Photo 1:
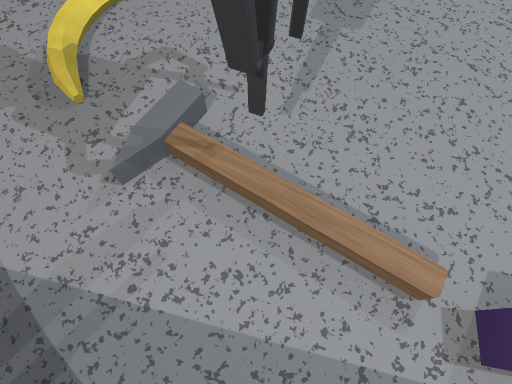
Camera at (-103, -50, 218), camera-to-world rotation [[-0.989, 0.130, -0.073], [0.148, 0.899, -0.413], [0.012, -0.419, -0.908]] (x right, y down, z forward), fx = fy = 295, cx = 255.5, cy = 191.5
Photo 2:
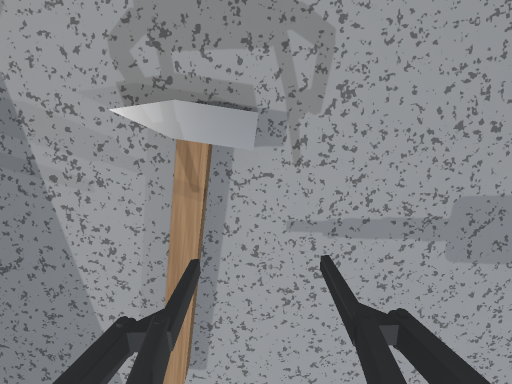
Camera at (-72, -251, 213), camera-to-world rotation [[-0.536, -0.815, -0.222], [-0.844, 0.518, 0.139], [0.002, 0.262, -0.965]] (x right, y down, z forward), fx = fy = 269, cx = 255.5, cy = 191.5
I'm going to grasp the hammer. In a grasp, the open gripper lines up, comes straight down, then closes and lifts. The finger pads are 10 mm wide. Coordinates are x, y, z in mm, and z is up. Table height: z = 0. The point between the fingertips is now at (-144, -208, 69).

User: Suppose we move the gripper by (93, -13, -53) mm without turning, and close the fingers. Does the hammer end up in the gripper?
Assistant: No.
